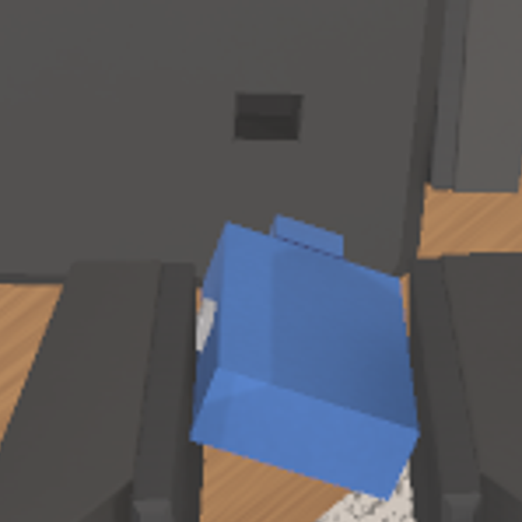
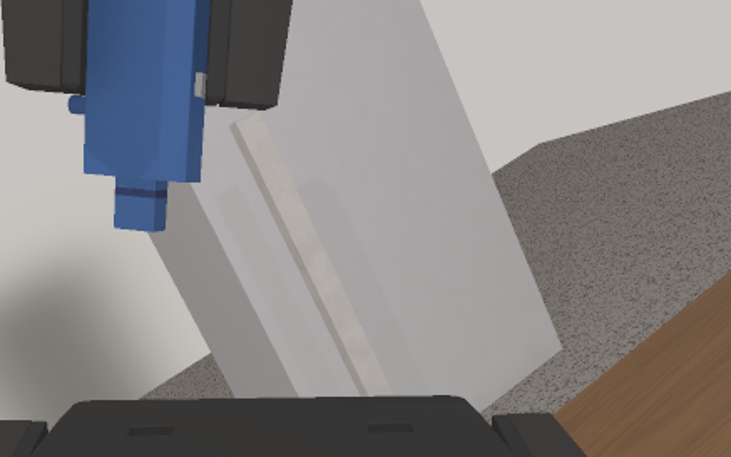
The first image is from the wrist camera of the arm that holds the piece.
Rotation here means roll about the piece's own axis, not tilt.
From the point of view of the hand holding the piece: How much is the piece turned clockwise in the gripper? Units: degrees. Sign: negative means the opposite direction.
+21
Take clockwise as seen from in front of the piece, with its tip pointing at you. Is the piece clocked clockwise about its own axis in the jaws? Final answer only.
No
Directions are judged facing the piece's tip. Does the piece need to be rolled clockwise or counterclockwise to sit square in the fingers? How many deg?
21 deg clockwise
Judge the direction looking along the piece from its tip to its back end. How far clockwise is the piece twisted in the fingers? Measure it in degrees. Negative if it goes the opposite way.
-21
